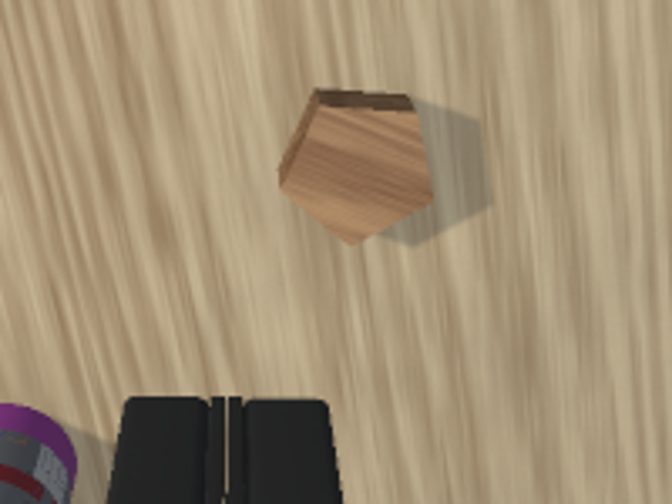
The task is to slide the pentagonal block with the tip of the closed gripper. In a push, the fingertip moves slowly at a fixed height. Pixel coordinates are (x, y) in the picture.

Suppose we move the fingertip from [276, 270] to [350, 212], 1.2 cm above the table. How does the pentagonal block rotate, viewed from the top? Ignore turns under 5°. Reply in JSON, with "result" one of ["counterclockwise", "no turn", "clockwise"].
{"result": "counterclockwise"}

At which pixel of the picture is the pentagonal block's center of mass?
[356, 161]

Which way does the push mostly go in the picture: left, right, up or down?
right
